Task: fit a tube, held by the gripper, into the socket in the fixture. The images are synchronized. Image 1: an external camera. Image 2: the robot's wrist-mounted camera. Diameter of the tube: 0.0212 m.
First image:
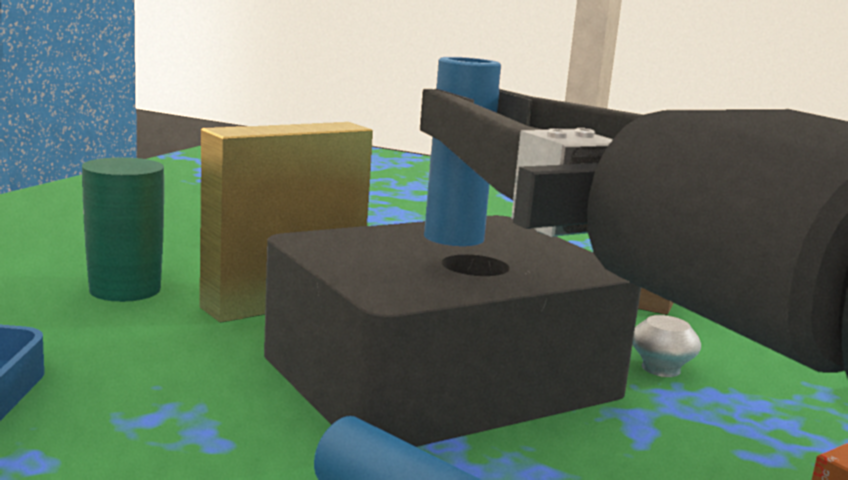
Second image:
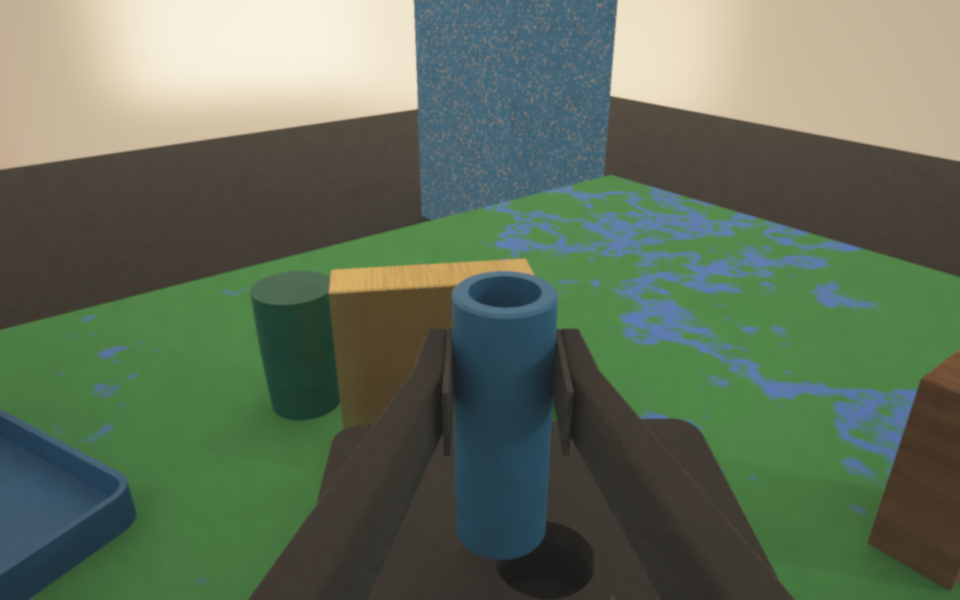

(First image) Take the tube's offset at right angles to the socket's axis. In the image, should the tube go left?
No
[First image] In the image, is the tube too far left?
Yes
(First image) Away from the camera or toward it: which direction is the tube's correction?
Away from the camera.
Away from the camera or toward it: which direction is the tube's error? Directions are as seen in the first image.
Toward the camera.
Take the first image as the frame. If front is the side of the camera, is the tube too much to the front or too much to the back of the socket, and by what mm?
Too much to the front, 6.9 mm.
